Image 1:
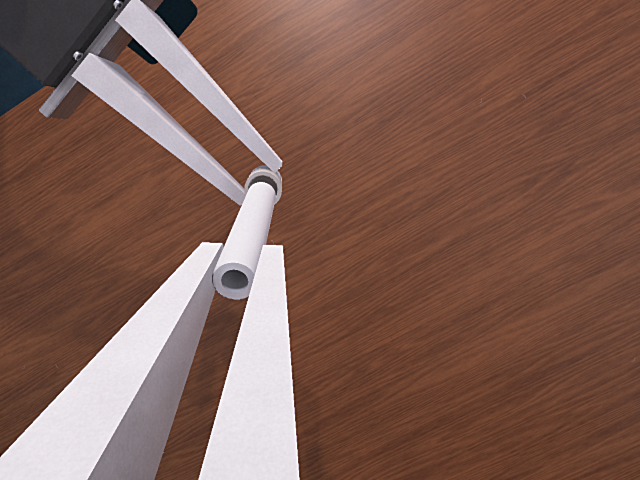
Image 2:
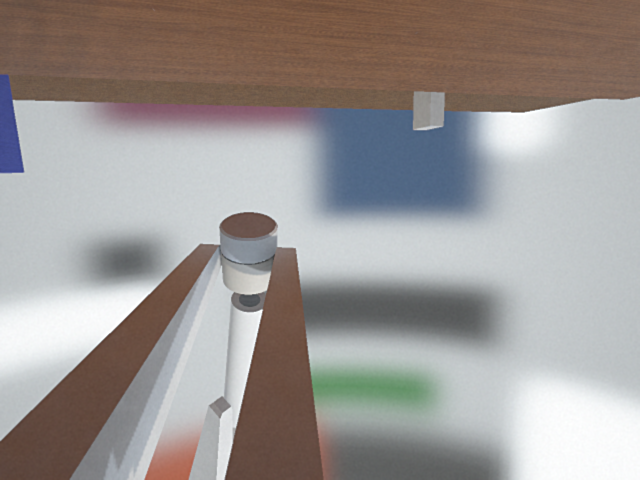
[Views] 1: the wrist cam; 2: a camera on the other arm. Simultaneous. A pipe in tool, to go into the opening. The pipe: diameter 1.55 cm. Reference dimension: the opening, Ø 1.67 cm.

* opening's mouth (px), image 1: (263, 190)
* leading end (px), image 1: (261, 195)
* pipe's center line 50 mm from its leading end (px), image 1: (249, 233)
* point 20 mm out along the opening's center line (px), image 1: (260, 198)
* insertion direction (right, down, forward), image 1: [-0.08, -0.34, 0.94]
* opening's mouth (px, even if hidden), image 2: (249, 277)
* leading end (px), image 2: (249, 299)
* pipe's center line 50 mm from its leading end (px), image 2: (241, 371)
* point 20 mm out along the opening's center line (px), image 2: (250, 313)
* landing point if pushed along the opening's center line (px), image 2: (249, 276)
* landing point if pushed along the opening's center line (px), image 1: (263, 191)
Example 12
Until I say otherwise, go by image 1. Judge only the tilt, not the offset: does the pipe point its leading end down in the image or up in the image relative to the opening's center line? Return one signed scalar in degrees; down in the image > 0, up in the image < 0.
-6
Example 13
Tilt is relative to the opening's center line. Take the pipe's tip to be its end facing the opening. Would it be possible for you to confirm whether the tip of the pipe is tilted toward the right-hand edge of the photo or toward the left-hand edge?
It is tilted toward the right-hand edge.
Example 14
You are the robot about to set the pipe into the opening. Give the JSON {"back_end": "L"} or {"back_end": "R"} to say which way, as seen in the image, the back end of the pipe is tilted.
{"back_end": "L"}
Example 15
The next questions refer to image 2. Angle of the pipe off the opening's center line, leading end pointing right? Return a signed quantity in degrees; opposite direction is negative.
6
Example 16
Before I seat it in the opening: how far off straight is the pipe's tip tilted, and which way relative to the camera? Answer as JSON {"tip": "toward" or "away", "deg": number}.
{"tip": "toward", "deg": 4}
